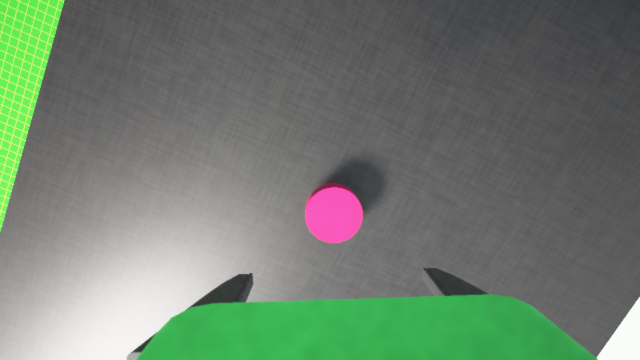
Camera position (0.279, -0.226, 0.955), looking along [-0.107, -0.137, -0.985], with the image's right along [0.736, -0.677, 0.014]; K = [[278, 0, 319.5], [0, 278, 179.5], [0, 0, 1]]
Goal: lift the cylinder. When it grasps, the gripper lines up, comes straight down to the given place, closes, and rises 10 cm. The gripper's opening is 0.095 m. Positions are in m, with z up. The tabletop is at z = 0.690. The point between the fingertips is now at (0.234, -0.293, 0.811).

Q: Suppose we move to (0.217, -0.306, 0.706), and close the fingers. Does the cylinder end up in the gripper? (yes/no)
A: no

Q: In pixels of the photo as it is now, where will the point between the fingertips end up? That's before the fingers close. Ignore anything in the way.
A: (325, 239)

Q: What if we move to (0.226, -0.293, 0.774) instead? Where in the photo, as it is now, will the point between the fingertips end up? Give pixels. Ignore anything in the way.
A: (324, 255)

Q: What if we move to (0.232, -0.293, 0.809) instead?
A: (335, 276)
